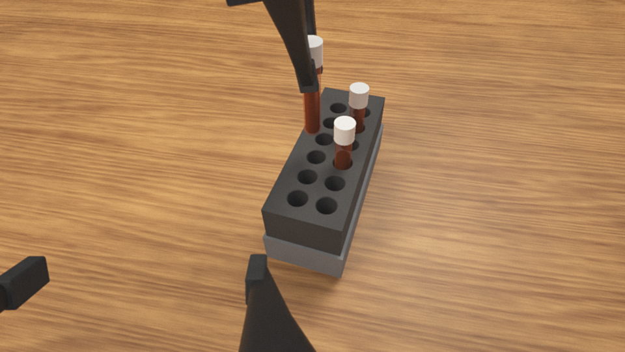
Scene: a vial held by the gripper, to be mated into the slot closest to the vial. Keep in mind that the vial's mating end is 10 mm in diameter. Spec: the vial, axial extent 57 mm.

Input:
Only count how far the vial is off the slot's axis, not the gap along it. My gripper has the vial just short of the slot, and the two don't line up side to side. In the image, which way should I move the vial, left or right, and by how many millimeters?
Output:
Right, 1.8 mm
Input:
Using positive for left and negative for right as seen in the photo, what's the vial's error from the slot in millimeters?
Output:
+1.8 mm
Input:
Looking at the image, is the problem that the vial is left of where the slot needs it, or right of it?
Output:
It's left of it.
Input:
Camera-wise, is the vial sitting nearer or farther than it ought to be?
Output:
farther
